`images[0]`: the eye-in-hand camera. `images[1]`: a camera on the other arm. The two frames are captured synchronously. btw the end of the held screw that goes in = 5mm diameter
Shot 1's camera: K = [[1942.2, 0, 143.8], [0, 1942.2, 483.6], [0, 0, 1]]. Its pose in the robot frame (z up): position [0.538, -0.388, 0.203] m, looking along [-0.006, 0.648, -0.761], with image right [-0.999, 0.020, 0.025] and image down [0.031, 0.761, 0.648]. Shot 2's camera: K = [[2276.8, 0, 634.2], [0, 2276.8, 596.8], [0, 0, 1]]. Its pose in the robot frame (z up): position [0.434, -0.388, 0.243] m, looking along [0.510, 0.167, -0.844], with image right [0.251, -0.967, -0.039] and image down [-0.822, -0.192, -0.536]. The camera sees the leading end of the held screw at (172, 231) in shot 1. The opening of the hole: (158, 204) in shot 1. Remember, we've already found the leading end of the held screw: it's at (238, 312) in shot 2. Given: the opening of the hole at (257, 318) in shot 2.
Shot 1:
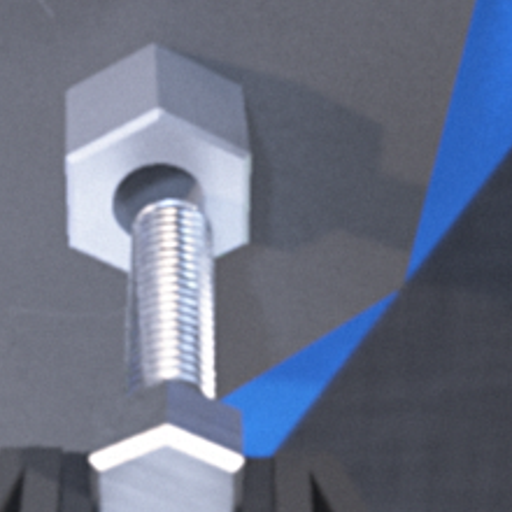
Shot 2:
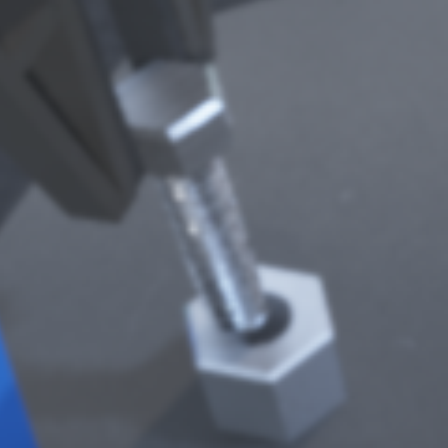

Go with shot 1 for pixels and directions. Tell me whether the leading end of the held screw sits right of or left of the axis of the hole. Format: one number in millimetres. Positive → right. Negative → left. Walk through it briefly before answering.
Tip at (172, 231), hole at (158, 204)
Gap along the axis ≈ 1.3 mm
Pushed straight in, it lands at (171, 219)
Its miss has a component of 11.8 px right
Scale that way ≈ 16.65 px/mm
Offset = 11.8 / 16.65 = 0.7 mm
So: +0.7

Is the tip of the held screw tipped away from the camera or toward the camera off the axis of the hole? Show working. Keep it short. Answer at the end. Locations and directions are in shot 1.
If it were straight, the held screw would be seen about 33° from end-on
It's seen about 37° from end-on
Its back end leans 37 - 33 = 4° away from the camera, so its tip points toward the camera
So: Toward

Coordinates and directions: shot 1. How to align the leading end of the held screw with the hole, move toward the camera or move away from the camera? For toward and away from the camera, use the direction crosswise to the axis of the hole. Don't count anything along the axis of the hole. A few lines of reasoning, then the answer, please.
Shot 1: tip at (172, 231), hole at (158, 204)
Shot 2: tip at (238, 312), hole at (257, 318)
Let g be the gap along the axis, d the offset away from shot 1's camera, and s the offset to the right in shot 1
s ≈ 0.7 mm
In shot 1 it looks 1.6 mm out along the axis: 0.53 g + 0.85 d = 1.6
In shot 2 it looks -1.3 mm across the axis (right is positive): -0.87 d - 0.49 s = -1.3
Solving: g = 1.3 mm, d = 1.1 mm
So: Toward

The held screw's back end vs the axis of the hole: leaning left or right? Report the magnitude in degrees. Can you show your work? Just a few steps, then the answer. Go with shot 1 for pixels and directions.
Tip at (172, 231)
20 mm back along its center line: (167, 464)
If it were straight, that would be at (186, 442)
The difference has a component of 20.2 px left
At about 19.18 px/mm, that's 20.2 / 19.18 = 1.1 mm
Its back end leans asin(1.1 / 20) = 3° that way, so its tip points right
So: Left, 3°
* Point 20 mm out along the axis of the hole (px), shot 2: (207, 140)
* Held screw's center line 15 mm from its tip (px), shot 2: (189, 171)
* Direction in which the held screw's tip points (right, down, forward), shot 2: [0.10, 0.59, 0.80]
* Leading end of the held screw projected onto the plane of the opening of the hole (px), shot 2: (241, 323)

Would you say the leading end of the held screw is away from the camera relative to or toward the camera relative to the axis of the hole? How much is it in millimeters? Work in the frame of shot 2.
Toward, 0.1 mm
